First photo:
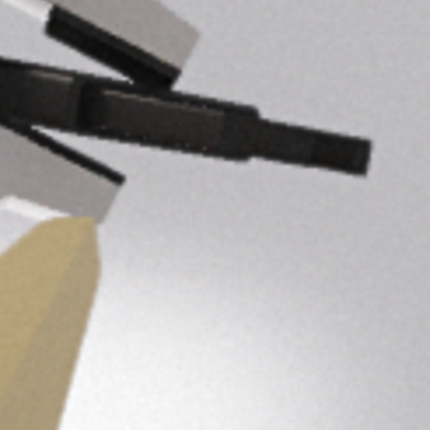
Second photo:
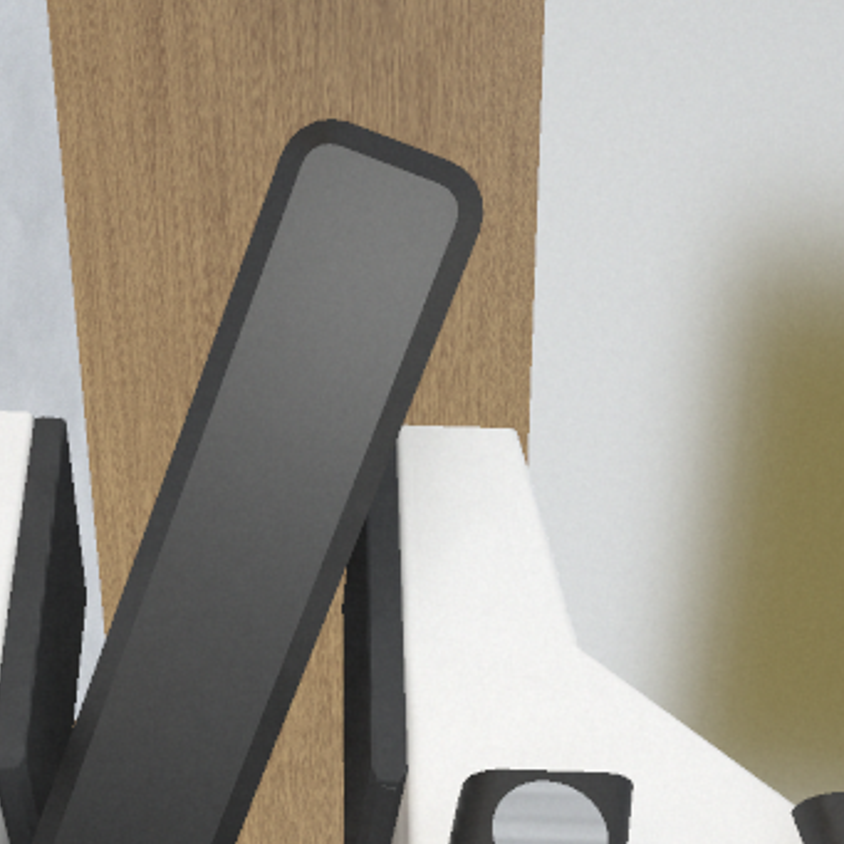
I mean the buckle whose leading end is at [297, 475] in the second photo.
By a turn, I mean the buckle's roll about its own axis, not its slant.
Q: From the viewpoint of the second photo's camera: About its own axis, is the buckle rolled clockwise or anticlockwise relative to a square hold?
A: Clockwise
